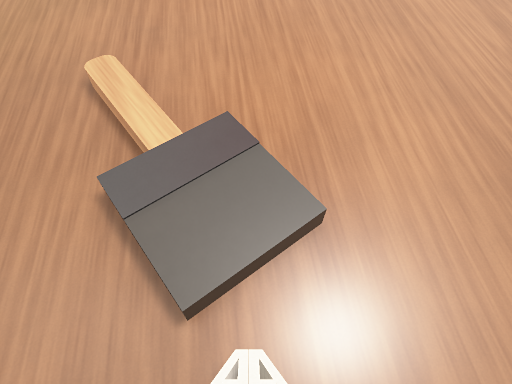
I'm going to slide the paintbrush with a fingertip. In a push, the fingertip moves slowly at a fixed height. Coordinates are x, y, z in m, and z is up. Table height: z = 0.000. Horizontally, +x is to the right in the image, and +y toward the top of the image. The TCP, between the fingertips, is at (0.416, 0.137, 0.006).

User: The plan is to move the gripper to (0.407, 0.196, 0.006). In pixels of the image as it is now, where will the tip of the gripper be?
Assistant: (228, 209)

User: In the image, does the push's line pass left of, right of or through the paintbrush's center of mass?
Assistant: Right of it

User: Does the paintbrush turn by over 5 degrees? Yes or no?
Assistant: Yes
